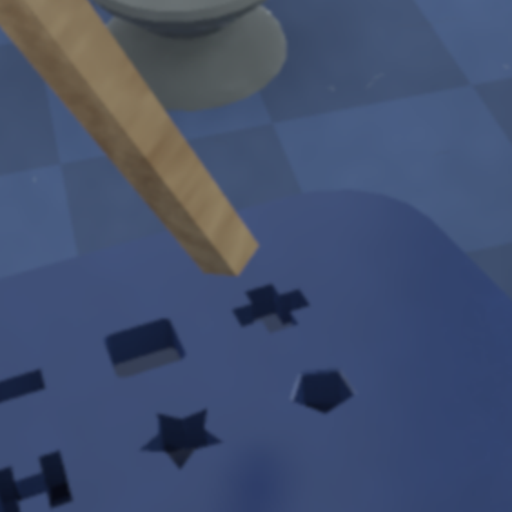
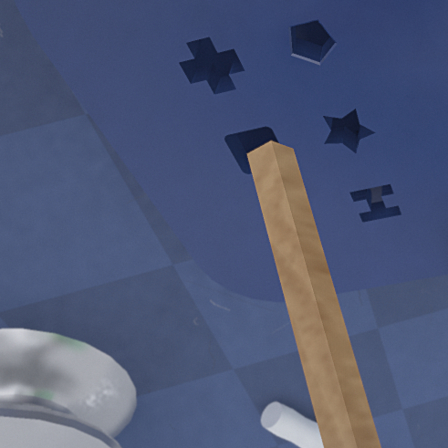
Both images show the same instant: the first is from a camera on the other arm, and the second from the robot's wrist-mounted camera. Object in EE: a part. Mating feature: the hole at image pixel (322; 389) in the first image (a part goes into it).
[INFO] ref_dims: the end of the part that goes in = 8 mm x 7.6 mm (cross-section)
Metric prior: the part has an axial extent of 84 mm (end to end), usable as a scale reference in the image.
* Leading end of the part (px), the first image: [228, 252]
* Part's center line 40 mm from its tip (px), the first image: [63, 34]
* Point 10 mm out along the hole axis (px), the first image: [317, 333]
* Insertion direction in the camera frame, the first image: [0.11, 0.80, 0.59]
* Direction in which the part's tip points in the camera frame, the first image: [0.38, 0.50, 0.78]
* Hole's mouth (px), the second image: [310, 42]
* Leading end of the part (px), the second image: [270, 155]
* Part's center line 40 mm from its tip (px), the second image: [329, 369]
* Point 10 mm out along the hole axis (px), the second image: [305, 71]
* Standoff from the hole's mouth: 20 mm
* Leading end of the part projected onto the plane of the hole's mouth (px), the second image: [285, 90]
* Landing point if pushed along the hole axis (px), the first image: [245, 369]
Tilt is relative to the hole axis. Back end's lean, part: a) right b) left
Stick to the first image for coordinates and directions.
b
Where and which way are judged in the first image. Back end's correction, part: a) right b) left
a
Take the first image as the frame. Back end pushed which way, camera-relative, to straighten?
Away from the camera.
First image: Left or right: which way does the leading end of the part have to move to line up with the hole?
Right
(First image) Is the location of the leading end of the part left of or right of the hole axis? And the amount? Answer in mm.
Left, 10 mm
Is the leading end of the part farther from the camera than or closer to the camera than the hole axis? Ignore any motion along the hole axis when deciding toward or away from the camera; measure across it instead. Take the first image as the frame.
Farther
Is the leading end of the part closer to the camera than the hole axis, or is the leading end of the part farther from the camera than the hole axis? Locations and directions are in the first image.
Farther
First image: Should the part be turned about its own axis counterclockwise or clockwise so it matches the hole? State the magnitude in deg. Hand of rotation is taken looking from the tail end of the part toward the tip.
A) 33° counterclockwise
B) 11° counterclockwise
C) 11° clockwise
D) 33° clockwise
C
